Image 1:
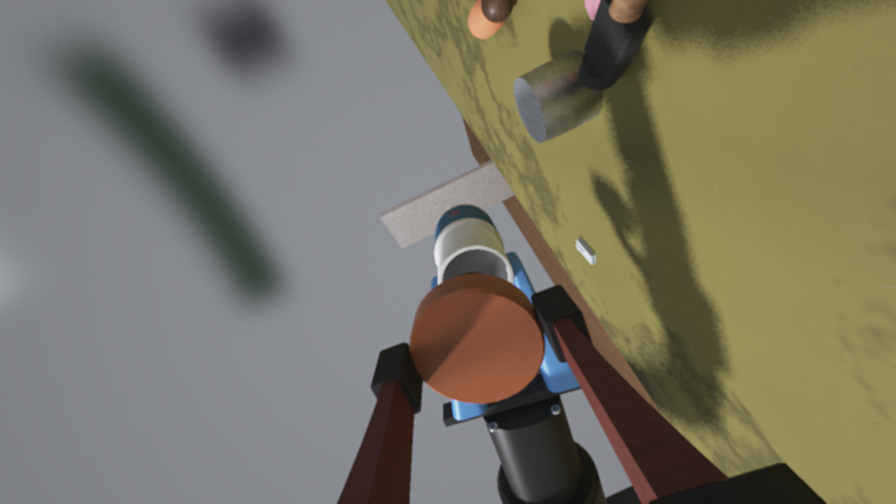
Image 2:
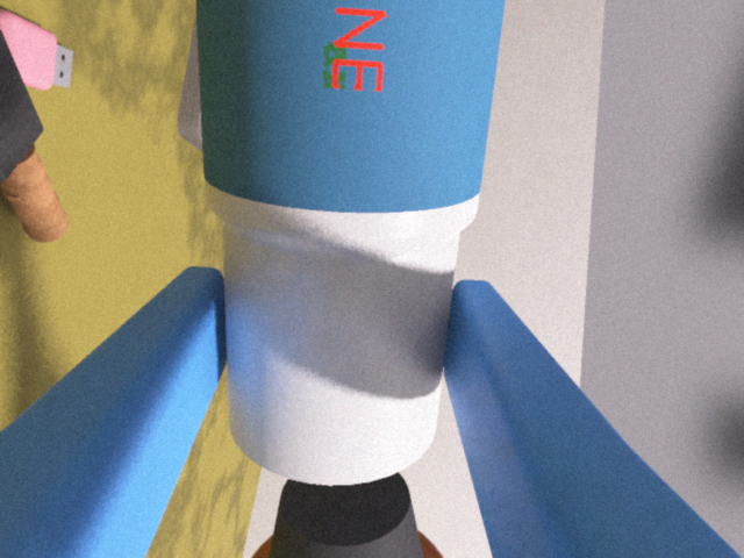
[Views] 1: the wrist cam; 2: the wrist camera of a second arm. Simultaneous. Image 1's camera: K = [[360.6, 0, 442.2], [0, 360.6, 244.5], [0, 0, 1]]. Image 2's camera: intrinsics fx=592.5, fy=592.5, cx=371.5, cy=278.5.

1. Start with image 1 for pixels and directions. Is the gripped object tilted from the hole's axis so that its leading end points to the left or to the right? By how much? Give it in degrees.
Right, 2.9 degrees

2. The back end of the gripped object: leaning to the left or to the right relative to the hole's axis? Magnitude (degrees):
Left, 2.9 degrees
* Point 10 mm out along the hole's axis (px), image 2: (331, 463)
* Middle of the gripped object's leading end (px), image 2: (345, 495)

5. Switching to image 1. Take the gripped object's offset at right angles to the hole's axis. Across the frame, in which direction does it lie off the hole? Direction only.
left
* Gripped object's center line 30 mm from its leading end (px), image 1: (476, 342)
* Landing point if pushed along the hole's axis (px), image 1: (469, 280)
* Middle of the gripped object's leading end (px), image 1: (472, 298)

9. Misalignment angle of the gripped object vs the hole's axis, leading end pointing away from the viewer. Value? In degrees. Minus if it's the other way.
-0.7
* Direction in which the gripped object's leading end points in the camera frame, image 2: [0.01, -0.93, -0.37]
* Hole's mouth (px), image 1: (476, 281)
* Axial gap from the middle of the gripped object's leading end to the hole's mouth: 18 mm
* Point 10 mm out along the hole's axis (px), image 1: (478, 291)
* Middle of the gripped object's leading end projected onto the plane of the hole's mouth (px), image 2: (350, 411)
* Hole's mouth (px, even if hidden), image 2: (333, 415)

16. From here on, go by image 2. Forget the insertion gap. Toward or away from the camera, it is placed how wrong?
Too far away from the camera

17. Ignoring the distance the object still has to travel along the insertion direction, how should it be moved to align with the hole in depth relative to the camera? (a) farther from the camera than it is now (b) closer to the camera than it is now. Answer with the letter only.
b
